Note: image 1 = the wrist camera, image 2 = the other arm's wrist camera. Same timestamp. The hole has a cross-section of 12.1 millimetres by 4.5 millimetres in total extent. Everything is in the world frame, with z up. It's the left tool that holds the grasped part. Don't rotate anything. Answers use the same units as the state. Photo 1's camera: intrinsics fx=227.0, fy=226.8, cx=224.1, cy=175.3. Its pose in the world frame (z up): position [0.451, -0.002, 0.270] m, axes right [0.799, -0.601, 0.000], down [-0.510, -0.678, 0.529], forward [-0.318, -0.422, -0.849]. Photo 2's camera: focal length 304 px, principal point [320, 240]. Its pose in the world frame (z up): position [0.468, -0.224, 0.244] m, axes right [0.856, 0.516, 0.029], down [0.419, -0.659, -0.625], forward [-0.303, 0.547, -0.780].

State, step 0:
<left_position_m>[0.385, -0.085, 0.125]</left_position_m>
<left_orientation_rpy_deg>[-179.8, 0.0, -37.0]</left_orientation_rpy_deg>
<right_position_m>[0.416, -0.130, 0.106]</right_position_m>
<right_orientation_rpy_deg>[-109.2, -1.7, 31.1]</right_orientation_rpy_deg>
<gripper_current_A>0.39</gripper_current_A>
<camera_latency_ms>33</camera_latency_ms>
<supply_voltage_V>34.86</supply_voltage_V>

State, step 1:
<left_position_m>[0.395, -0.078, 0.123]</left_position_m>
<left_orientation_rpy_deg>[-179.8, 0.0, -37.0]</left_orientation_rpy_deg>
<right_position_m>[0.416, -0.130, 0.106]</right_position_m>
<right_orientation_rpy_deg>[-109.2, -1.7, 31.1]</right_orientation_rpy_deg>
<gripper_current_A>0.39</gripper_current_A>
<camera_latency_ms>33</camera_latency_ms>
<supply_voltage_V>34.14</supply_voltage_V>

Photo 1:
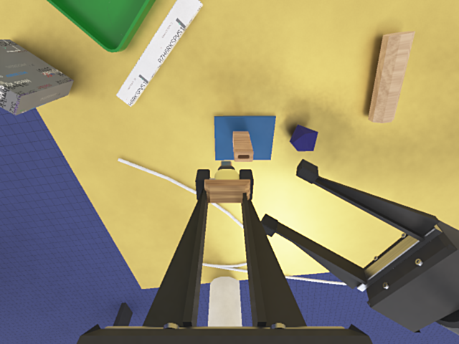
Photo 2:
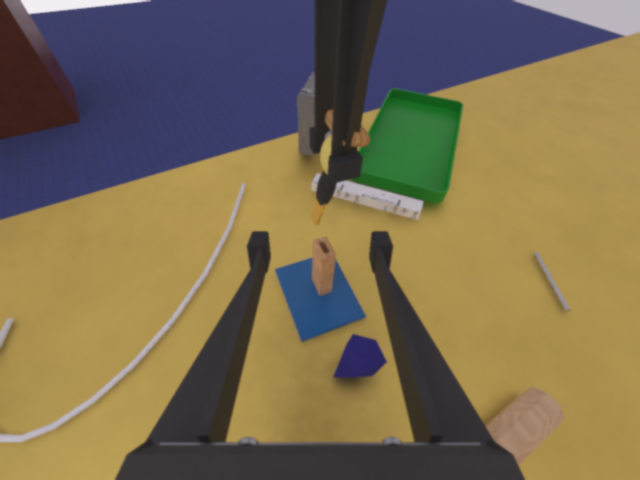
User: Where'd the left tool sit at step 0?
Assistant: [0.385, -0.085, 0.125]
